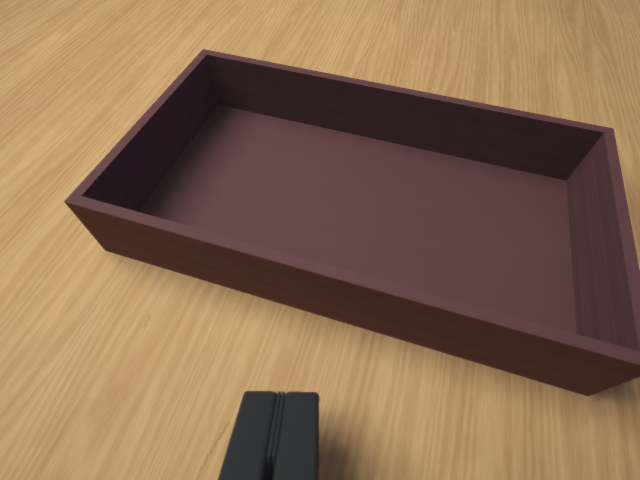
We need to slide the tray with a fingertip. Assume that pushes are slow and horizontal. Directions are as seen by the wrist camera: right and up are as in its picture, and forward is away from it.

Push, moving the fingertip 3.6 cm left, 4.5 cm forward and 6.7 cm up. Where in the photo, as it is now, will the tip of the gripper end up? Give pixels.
[203, 200]

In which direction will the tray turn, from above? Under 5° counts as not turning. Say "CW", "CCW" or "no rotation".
CW
